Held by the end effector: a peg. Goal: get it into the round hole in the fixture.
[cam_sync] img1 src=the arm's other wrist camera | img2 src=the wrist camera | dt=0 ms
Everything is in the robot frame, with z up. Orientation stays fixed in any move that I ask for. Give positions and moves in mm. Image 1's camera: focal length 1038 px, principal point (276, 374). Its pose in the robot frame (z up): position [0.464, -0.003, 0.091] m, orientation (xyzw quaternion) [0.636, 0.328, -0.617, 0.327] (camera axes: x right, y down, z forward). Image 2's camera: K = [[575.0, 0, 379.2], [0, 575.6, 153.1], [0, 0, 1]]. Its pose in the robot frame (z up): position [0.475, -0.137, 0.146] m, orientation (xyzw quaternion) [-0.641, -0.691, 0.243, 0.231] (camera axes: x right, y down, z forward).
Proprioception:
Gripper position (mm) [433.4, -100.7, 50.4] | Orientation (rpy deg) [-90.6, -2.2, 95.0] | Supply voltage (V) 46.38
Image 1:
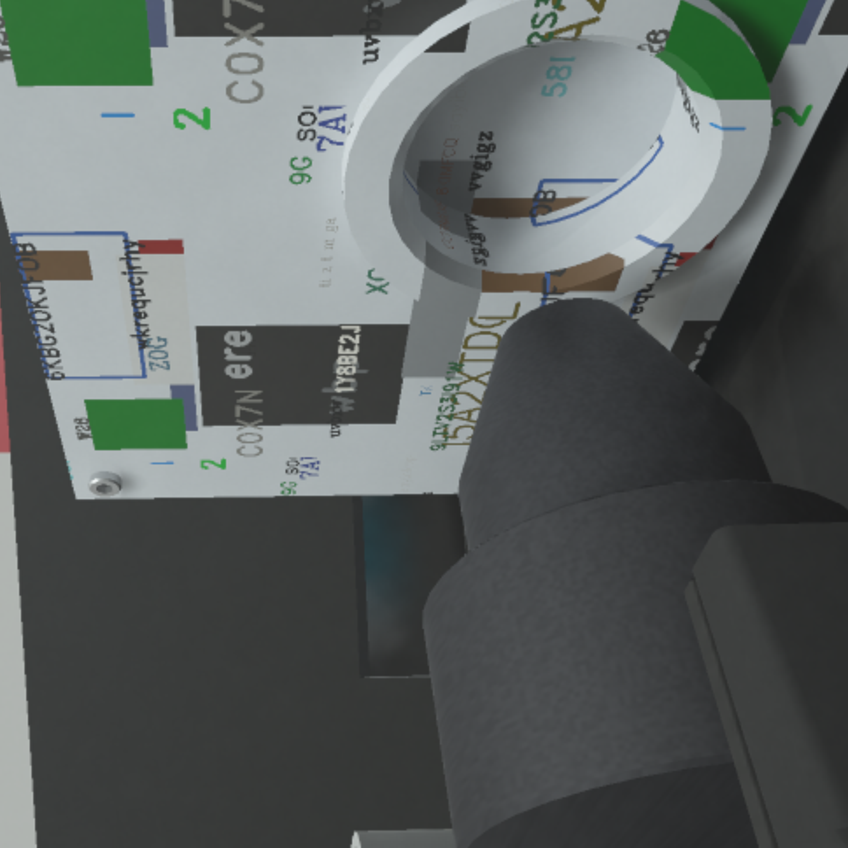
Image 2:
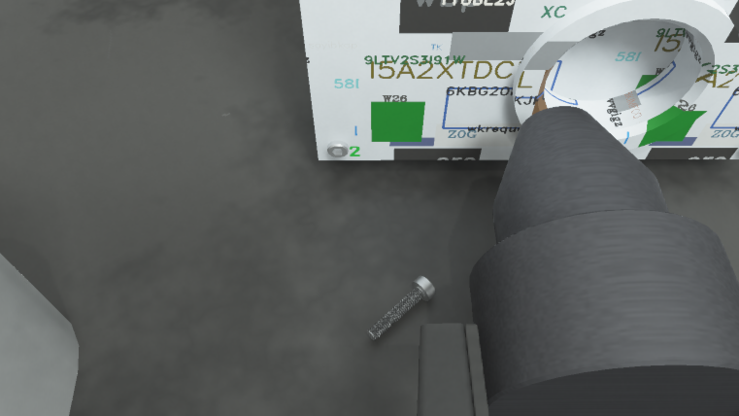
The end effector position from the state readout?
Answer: [433.4, -100.7, 50.4]
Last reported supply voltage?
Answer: 46.38 V
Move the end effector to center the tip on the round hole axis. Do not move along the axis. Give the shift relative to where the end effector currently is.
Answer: [-1.4, 16.6, 3.1]
